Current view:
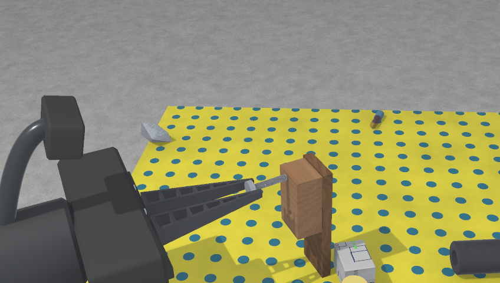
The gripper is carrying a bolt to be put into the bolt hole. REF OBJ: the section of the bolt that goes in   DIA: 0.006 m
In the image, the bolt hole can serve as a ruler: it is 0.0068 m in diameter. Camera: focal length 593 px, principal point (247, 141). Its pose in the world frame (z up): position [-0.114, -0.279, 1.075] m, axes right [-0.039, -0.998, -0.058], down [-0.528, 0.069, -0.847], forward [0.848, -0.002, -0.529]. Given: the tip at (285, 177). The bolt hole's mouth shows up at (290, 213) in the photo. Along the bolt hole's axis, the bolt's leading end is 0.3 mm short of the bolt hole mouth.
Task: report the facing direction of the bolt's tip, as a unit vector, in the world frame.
[0.40, -0.92, 0.00]

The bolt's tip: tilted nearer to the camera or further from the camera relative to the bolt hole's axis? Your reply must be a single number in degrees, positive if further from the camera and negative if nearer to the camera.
2

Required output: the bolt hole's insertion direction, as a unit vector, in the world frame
[0.35, -0.94, 0.00]

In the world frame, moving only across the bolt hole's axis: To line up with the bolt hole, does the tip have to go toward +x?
no

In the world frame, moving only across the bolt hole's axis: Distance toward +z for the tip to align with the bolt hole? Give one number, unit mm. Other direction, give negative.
-35

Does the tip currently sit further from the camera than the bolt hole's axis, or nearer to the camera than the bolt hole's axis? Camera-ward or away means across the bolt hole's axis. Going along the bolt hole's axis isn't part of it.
nearer

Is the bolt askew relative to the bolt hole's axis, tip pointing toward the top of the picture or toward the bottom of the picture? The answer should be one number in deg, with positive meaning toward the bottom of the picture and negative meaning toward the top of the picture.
-2

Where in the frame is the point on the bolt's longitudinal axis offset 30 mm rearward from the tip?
(254, 187)

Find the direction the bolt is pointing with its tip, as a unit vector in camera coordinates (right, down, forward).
[0.90, -0.27, 0.34]

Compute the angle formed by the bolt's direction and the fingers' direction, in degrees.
3 degrees

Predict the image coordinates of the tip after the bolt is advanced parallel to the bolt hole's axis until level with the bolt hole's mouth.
(286, 177)

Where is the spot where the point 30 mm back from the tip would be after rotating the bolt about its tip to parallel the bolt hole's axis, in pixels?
(253, 186)

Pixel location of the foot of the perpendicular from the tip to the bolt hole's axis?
(290, 213)

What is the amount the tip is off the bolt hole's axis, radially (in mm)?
36 mm
